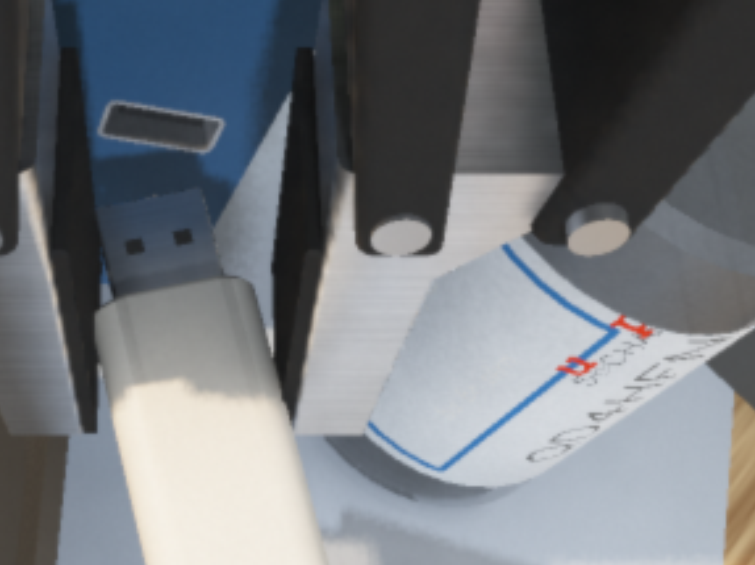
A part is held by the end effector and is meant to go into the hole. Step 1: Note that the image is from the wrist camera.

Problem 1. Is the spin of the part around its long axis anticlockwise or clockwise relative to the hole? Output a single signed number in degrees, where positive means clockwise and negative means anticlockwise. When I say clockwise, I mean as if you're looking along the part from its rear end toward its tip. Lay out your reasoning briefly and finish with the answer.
Across its tip, its midline runs from (94, 218) to (200, 197)
Matched to the hole, that would run from (96, 208) to (198, 206)
So it's rolled about 18° anticlockwise
Answer: -18
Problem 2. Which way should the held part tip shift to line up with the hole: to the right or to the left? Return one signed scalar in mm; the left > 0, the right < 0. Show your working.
Tip at (147, 207), hole at (161, 127)
Gap along the axis ≈ 10.0 mm
Pushed straight in, it lands at (143, 132)
Its miss has a component of 18.0 px to the left
Scale that way ≈ 8.87 px/mm
Offset = 18.0 / 8.87 = 2.0 mm
Answer: -2.0
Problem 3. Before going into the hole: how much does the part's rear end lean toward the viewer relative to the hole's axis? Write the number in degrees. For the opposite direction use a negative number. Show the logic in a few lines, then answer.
If it were straight, the part would be seen about 54° from end-on
It's seen about 59° from end-on
Its rear end leans 59 - 54 = 5° away from the viewer, so its tip points toward the viewer
Answer: -5
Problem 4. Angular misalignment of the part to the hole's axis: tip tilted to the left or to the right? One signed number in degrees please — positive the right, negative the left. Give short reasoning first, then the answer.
Tip at (147, 207)
30 mm back along its center line: (210, 457)
If it were straight, that would be at (162, 456)
The difference has a component of 47.6 px to the right
At about 9.72 px/mm, that's 47.6 / 9.72 = 4.9 mm
Its rear end leans asin(4.9 / 30) = 9° that way, so its tip points to the left
Answer: -9
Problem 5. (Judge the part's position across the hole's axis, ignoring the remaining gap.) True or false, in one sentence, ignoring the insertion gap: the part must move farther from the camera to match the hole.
False, it must not move farther from the camera.
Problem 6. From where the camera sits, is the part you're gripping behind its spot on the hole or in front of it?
Behind
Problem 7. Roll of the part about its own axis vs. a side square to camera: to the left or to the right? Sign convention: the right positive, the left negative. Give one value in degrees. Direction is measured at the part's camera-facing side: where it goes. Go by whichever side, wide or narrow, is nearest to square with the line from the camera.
6
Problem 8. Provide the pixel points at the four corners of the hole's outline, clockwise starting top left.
(112, 103), (221, 121), (206, 150), (101, 133)
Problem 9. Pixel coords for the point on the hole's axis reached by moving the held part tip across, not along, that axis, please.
(166, 202)
